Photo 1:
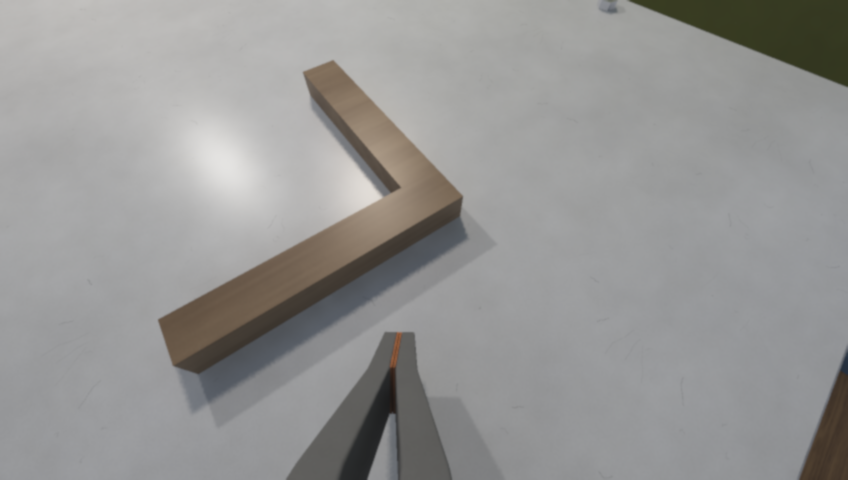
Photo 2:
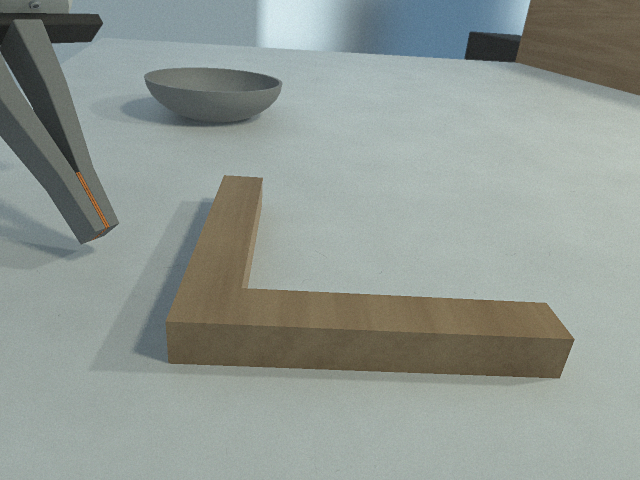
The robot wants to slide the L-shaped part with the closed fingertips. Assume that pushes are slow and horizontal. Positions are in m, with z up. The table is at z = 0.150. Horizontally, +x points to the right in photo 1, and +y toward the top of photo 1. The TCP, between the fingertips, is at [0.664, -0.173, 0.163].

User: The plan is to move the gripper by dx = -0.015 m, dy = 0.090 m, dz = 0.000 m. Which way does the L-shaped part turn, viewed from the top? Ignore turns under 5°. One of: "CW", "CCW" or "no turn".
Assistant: CCW
